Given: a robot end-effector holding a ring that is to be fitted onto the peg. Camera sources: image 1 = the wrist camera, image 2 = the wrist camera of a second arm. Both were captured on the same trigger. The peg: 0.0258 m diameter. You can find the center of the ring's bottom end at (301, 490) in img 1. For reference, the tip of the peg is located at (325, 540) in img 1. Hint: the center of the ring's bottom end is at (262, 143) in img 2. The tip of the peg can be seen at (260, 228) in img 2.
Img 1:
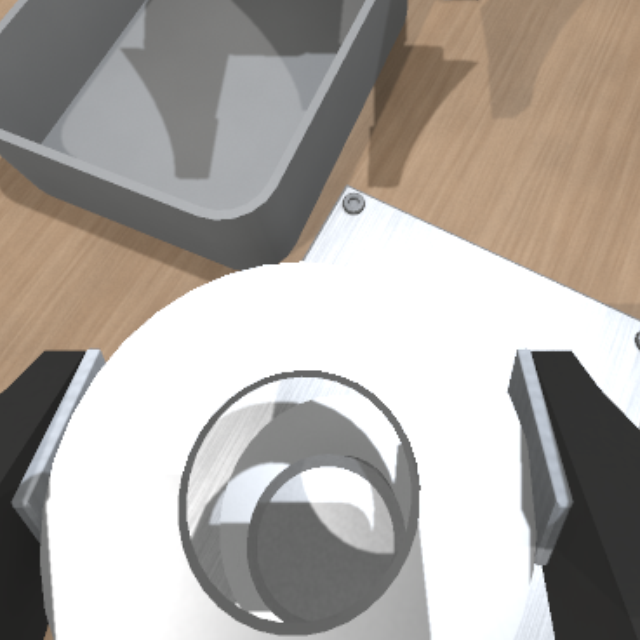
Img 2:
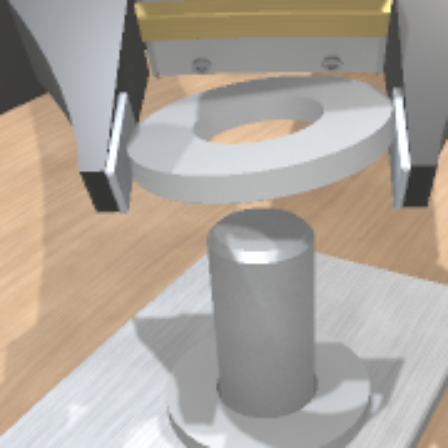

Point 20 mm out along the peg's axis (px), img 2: (257, 150)
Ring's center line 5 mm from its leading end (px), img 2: (258, 121)
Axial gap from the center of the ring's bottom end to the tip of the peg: 24.9 mm
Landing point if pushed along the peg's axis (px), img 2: (265, 244)
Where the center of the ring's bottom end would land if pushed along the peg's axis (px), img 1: (317, 486)

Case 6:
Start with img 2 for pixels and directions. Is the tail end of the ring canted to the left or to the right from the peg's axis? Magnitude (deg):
6.9° left

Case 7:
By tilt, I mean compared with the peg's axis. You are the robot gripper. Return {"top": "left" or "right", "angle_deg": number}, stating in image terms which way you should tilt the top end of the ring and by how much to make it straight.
{"top": "right", "angle_deg": 6.9}

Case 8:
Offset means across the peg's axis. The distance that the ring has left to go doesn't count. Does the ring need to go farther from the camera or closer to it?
Farther from the camera, by 8.0 mm.

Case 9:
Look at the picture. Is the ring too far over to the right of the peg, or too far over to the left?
right
